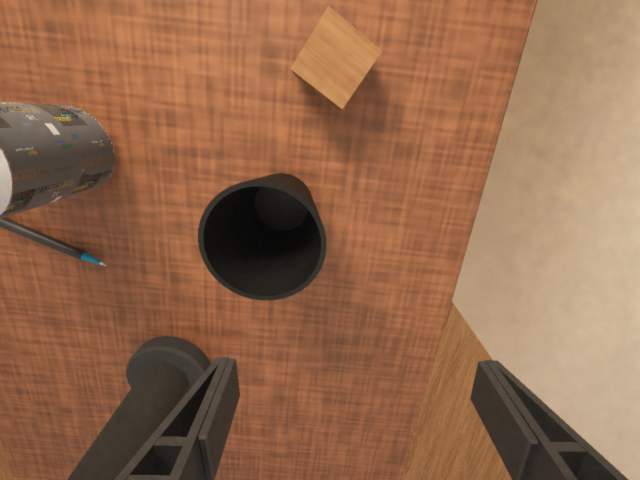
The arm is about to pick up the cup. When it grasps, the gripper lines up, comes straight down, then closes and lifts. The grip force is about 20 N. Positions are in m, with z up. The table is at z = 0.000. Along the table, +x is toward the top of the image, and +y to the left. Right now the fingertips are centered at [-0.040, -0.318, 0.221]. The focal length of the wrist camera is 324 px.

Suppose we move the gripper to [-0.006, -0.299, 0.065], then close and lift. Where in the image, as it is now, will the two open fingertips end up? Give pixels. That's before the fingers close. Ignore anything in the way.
[262, 176] and [361, 176]

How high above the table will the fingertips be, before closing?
0.065 m

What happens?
A finger hits the cup on the way in.
